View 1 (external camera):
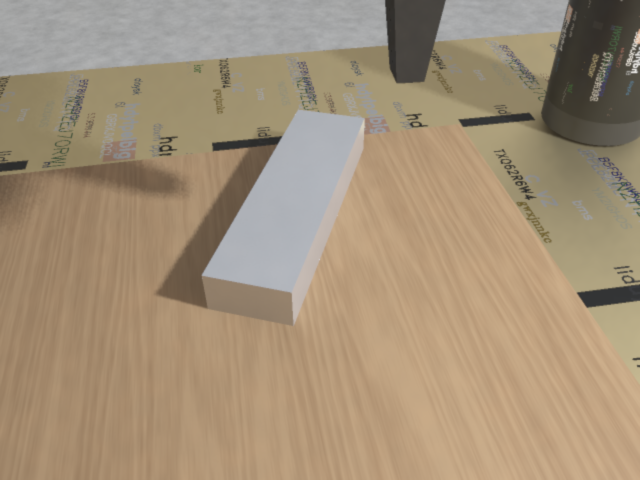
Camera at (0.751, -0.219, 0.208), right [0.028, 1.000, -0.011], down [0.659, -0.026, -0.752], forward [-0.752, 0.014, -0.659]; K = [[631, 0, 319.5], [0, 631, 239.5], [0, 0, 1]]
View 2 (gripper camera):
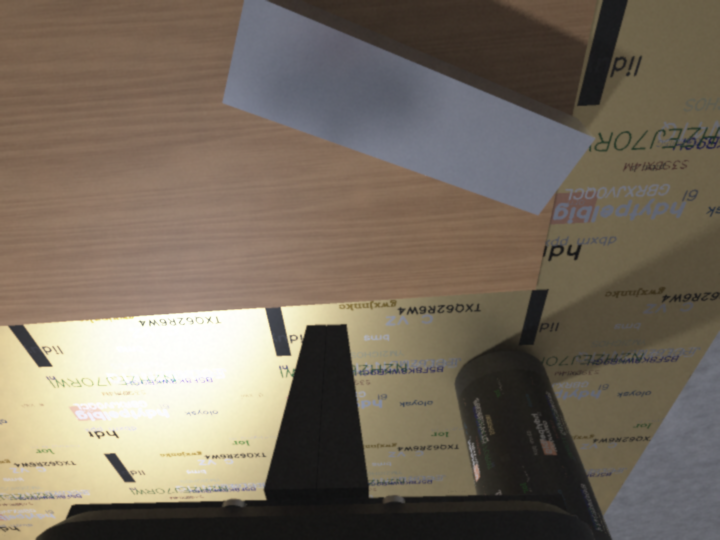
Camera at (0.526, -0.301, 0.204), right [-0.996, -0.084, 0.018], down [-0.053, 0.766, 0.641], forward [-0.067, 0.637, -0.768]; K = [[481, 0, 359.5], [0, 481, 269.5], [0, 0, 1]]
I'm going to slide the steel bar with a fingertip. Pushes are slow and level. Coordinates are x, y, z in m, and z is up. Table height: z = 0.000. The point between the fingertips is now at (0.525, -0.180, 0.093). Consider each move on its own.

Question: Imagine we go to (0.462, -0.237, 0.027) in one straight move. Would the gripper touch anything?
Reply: No.

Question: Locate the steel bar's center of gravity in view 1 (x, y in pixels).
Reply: (296, 201)

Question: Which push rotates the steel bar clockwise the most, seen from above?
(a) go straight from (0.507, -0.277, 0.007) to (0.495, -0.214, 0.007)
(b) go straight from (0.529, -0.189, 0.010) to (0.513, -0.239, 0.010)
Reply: (b)

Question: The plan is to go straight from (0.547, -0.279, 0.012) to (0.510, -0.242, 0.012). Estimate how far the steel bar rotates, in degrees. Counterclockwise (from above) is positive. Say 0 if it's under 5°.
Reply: 13

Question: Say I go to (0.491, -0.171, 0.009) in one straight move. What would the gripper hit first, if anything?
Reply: Nothing

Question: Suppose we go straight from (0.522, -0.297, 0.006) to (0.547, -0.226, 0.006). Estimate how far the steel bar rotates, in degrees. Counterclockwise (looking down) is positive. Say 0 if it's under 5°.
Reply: 27

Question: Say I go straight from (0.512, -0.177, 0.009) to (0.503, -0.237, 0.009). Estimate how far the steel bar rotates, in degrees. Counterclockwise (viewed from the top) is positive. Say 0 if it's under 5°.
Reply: -22

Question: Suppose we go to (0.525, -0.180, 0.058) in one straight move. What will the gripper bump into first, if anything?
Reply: Nothing

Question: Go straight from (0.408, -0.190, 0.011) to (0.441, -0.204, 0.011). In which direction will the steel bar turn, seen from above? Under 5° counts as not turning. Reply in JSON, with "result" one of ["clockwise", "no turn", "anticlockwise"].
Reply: {"result": "no turn"}

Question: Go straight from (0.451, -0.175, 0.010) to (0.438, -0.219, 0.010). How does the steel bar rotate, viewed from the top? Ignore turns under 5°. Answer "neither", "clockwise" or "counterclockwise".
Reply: counterclockwise

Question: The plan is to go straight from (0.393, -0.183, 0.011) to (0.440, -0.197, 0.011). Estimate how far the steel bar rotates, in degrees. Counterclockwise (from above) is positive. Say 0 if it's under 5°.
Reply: 0
